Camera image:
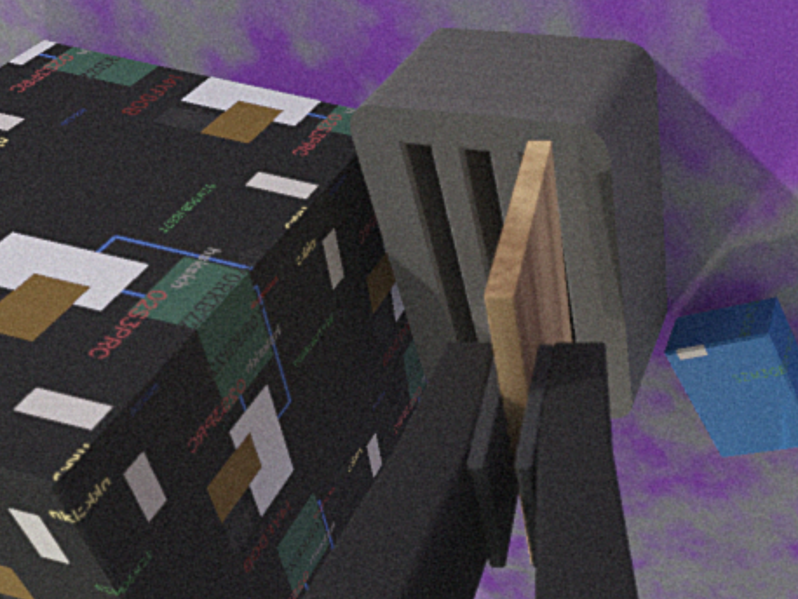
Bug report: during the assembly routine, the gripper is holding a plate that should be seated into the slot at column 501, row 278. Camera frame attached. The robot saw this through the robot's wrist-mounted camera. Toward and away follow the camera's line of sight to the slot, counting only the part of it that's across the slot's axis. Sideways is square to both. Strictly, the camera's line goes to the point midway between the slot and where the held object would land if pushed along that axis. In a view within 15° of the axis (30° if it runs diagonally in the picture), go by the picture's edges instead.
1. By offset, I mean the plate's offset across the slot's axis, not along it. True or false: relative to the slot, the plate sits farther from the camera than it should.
False
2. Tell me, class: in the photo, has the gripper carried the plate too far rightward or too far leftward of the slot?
It has carried it too far rightward.
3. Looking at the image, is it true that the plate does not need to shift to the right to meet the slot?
Yes
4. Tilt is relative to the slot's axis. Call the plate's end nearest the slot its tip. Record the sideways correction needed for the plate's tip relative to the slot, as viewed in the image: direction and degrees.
Right, 9°
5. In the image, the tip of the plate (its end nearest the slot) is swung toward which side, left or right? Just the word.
left
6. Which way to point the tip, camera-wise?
Toward the camera.
